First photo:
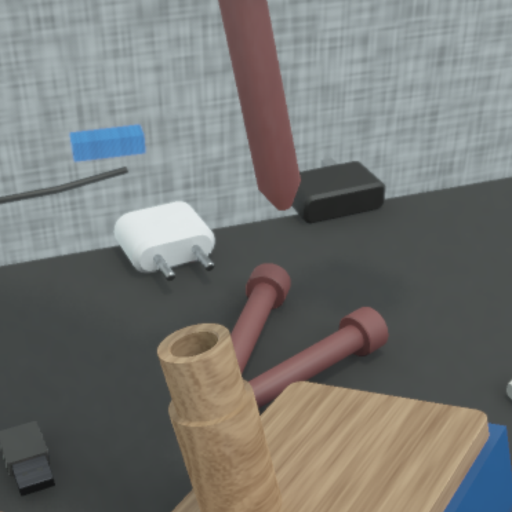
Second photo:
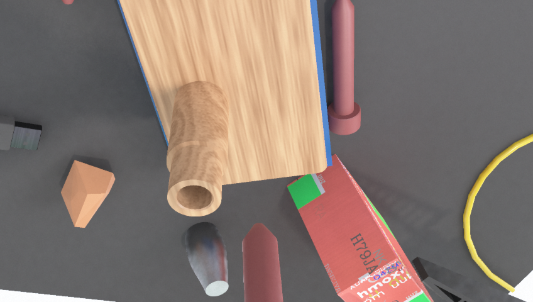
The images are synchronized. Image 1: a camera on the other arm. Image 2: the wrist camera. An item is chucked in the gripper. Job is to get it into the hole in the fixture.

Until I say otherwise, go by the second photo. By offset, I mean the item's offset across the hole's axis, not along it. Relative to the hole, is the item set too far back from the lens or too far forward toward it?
Too far forward toward the lens, 22.5 mm.
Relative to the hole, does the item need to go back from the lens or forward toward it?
Back from the lens, 22.5 mm.
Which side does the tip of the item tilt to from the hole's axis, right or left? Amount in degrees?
Left, 2°
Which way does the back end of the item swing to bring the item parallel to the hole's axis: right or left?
Left
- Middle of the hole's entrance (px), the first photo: (193, 342)
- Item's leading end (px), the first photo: (284, 207)
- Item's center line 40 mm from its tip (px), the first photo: (251, 46)
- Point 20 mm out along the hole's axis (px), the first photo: (174, 276)
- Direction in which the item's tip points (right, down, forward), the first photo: [0.21, 0.86, 0.47]
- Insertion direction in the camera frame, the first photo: [0.23, 0.86, 0.45]
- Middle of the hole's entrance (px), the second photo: (194, 198)
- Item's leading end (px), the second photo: (258, 226)
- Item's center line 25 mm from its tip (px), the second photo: (263, 295)
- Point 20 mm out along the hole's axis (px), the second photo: (191, 241)
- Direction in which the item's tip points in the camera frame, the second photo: [-0.06, -0.67, 0.74]
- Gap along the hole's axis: 32.0 mm
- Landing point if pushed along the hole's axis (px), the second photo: (256, 155)
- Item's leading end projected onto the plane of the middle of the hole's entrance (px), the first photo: (309, 319)
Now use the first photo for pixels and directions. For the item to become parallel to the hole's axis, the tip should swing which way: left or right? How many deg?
Right, 1°
